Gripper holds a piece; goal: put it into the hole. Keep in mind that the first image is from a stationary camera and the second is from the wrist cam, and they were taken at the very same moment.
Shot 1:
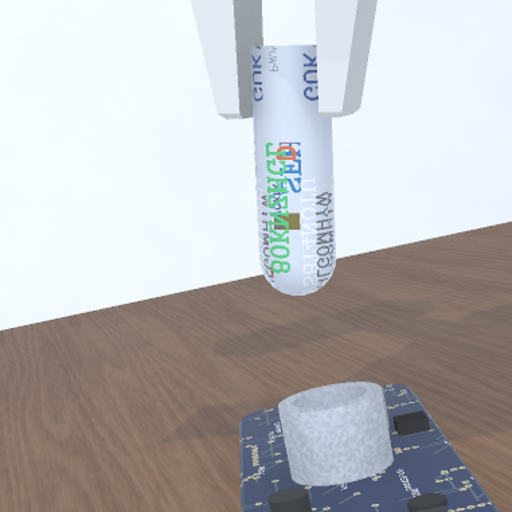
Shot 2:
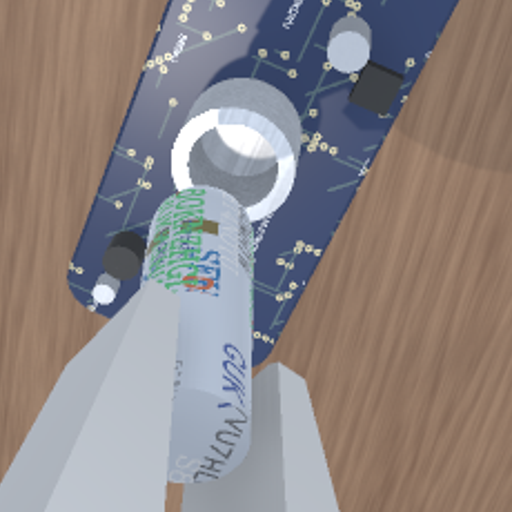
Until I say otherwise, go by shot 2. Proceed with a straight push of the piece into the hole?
Not yet. Tilt the piece's rear end 8 degrees left and 4 degrees towards the camera, pivoting on its tip. Shift the piece 2.0 mm right and 1.4 mm away from the camera. Then guide it straight in.
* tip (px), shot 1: (299,294)
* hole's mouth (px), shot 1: (329,396)
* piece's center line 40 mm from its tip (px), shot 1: (291,83)
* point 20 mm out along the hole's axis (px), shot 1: (310,297)
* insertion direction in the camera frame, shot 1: [0.17, 0.97, 0.18]
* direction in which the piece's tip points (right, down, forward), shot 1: [0.02, 0.97, 0.23]
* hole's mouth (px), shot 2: (232,167)
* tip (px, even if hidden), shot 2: (203,211)
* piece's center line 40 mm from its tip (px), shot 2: (187,396)
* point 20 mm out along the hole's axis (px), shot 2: (214,221)
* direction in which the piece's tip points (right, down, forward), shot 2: [0.06, -0.61, 0.79]
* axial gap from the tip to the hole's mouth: 20.8 mm
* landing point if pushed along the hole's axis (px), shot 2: (223,156)
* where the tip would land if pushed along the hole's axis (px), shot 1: (318,397)
